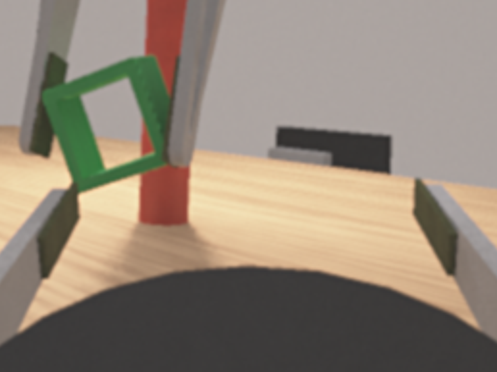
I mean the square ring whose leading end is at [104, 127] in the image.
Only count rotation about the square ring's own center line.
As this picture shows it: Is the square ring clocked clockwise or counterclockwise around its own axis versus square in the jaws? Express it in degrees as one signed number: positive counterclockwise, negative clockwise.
21
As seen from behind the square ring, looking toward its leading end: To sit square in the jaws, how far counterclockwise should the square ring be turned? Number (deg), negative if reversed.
21
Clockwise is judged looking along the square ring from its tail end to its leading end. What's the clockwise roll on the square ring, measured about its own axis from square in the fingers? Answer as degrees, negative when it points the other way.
21
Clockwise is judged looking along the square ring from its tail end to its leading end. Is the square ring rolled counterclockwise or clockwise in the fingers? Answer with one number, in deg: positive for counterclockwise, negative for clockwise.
-21
